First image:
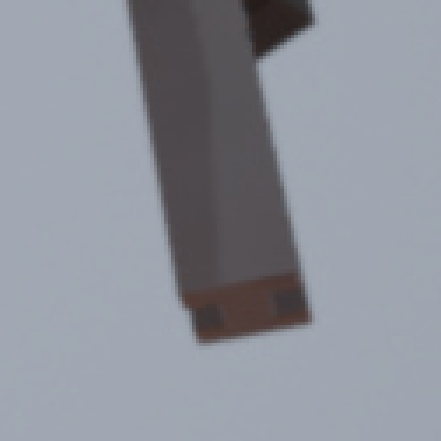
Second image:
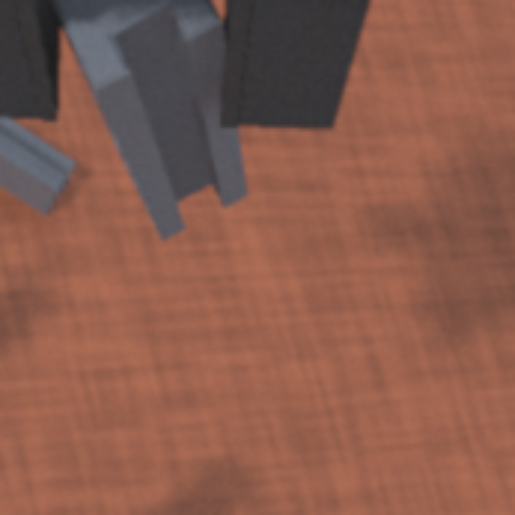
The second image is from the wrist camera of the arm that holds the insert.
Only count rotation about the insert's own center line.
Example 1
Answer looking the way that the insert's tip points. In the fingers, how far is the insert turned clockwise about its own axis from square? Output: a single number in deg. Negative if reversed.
-28
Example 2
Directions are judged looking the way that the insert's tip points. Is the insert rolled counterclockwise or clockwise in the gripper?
counterclockwise
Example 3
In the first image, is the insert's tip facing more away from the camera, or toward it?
toward
